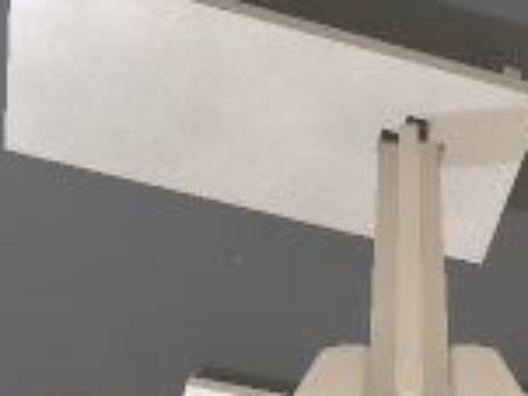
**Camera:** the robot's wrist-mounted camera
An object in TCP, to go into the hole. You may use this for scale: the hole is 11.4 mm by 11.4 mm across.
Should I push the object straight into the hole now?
No. Turn the object 16 degrees clockwise, as seen from its rear end. Shift the object 0.6 mm farther from the camera. Then slide it straight in.
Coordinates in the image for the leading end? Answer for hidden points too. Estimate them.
(408, 149)
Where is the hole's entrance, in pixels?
(410, 148)
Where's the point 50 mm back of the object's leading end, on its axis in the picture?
(409, 323)
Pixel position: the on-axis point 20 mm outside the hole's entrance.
(411, 207)
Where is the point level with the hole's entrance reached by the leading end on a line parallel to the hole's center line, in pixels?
(408, 145)
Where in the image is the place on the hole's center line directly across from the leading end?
(410, 152)
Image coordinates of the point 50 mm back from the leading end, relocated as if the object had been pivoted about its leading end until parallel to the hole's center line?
(409, 323)
